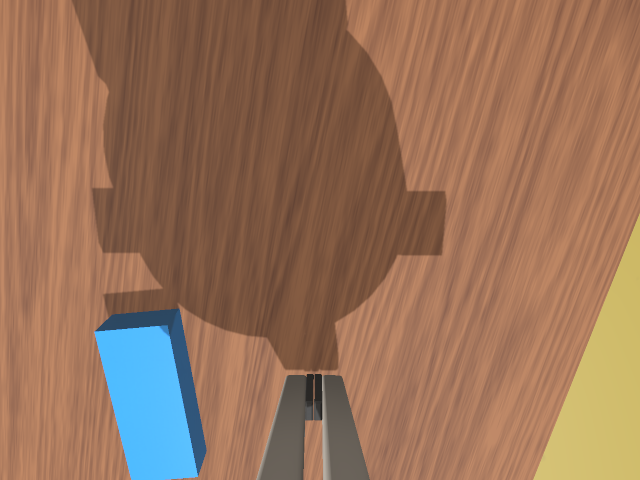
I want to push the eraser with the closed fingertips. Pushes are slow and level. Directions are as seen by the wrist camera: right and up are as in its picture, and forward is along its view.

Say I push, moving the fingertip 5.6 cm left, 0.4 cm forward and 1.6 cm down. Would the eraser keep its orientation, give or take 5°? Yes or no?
No

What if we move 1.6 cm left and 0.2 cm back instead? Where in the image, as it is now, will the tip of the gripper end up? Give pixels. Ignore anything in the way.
[262, 384]

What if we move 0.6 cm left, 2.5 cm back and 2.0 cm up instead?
[286, 334]

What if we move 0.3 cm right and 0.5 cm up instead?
[322, 365]

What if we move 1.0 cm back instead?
[313, 393]
